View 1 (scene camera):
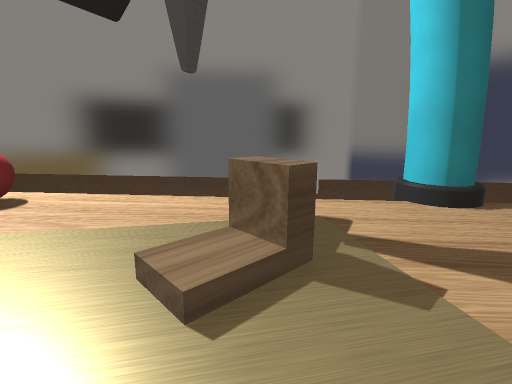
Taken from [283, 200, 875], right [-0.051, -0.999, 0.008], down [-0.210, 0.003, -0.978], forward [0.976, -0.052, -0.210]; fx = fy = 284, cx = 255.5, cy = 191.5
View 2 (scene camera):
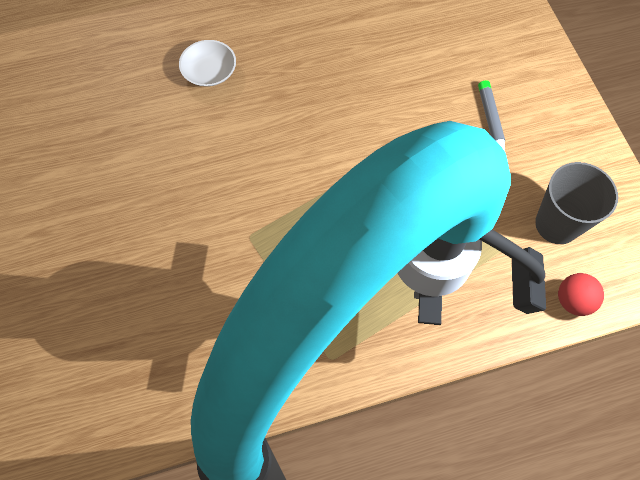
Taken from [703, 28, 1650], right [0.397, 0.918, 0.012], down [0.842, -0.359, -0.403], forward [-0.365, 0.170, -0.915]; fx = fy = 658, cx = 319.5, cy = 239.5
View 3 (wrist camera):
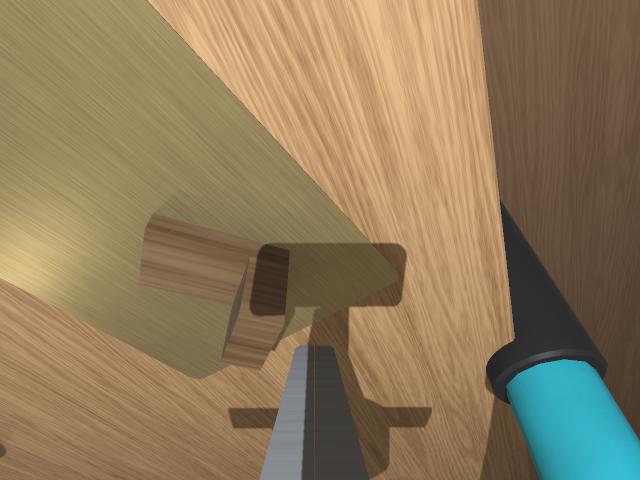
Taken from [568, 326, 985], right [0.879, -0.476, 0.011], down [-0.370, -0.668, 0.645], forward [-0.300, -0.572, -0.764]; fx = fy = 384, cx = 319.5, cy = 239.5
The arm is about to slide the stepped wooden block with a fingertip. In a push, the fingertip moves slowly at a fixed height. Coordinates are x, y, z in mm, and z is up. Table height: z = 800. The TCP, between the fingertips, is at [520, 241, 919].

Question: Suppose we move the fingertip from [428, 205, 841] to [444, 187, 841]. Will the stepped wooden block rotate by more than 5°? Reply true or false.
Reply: false
